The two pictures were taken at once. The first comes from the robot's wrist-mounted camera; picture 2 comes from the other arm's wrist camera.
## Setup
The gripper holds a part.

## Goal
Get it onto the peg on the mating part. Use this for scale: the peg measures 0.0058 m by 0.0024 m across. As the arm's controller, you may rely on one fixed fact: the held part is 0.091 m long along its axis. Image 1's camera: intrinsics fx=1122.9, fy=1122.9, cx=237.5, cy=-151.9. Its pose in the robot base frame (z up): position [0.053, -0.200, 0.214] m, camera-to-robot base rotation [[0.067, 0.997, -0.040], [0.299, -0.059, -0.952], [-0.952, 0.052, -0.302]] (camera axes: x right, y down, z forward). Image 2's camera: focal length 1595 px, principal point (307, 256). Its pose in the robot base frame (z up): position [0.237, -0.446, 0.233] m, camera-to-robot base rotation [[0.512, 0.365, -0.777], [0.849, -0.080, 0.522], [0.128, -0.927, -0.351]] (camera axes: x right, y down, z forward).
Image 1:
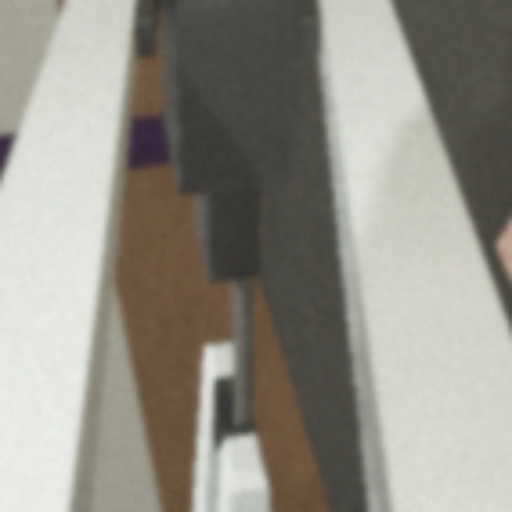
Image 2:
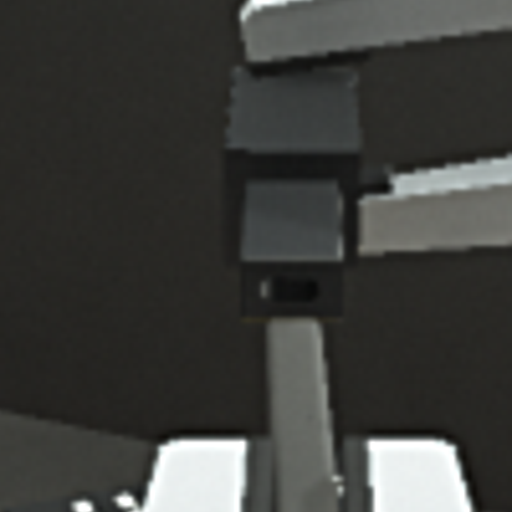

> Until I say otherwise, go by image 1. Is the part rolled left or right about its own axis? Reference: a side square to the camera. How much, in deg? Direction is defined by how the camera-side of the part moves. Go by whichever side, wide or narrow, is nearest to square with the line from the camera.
9° right

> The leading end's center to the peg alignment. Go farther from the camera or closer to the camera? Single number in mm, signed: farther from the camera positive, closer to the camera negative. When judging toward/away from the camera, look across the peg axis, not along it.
0.4

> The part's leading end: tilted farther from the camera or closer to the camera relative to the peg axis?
Farther

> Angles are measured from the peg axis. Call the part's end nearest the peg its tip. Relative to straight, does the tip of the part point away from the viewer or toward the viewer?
away

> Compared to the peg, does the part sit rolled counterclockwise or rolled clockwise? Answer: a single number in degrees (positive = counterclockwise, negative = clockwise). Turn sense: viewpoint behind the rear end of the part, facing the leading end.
1

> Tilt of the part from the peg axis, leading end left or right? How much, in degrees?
0°

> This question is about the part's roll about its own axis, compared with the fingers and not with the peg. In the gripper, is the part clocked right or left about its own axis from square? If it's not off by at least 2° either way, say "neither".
Right

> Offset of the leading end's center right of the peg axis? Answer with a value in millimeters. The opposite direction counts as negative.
-2.0

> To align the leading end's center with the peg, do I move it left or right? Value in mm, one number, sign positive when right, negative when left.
2.0

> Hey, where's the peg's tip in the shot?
(242, 276)

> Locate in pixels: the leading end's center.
(227, 252)

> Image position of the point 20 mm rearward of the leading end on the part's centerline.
(227, 147)

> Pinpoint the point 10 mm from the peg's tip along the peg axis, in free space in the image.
(241, 225)

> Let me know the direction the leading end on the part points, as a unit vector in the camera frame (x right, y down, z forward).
[0.00, 0.88, 0.47]

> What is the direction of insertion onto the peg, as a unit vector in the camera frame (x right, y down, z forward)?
[0.01, 0.90, 0.44]

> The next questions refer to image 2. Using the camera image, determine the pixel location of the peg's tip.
(292, 330)

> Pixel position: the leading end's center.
(291, 289)

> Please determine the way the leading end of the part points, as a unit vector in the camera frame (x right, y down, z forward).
[0.01, 0.44, -0.90]

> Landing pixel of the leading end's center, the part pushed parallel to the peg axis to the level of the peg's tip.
(293, 312)

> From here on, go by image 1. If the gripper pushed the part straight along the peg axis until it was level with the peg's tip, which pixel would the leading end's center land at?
(228, 278)
